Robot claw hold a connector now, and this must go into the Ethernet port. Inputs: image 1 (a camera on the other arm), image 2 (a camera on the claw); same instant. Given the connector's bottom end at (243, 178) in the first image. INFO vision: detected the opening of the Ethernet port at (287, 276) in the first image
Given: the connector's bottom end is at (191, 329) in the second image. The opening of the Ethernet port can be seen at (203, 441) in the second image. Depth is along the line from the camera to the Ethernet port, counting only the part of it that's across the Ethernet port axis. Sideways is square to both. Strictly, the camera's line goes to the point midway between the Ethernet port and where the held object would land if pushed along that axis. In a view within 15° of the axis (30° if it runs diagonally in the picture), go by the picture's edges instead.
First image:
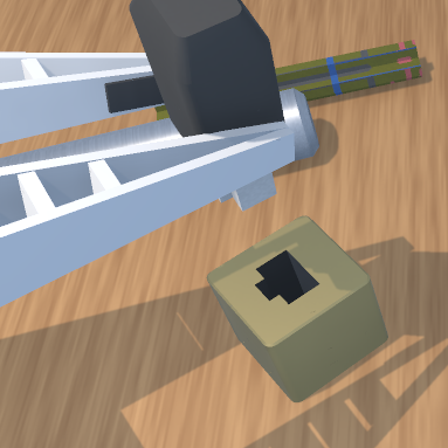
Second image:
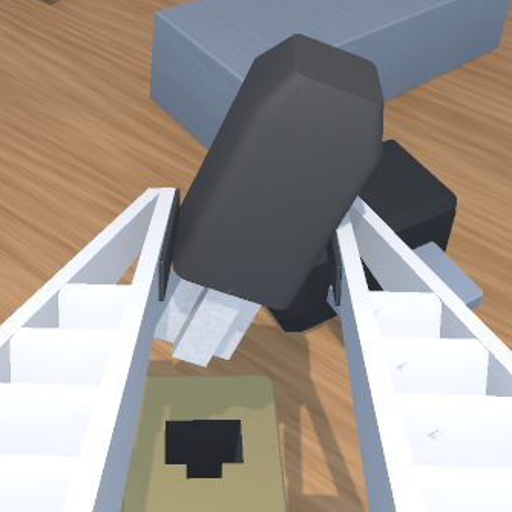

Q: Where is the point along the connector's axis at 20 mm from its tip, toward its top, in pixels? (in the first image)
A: (225, 115)

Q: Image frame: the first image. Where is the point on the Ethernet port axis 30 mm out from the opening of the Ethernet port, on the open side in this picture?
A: (241, 166)

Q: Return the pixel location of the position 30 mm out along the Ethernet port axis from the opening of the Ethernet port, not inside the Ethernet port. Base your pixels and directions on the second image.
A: (219, 303)

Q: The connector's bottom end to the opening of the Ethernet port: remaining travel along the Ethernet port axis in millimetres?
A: 24.1 mm

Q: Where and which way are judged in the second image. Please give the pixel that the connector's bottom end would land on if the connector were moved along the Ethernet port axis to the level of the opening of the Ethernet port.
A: (181, 438)

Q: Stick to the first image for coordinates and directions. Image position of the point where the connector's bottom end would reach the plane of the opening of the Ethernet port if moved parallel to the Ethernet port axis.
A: (279, 265)

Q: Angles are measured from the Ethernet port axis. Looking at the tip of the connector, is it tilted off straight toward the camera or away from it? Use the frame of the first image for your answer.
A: Away

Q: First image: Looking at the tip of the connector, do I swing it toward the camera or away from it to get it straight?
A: Toward

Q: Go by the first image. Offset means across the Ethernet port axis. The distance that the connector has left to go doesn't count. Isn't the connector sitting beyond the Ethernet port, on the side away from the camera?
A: Yes

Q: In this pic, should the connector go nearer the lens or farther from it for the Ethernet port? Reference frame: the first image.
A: Nearer

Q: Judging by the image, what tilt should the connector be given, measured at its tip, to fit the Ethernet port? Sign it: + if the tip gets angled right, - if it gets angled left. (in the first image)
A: 4°

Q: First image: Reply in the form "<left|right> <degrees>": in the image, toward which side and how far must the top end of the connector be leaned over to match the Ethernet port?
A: left 4

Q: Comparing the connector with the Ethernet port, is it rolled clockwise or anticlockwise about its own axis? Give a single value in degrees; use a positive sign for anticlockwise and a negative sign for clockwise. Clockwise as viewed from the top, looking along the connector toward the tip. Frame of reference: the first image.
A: -5

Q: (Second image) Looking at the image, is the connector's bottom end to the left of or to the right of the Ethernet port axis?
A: Left
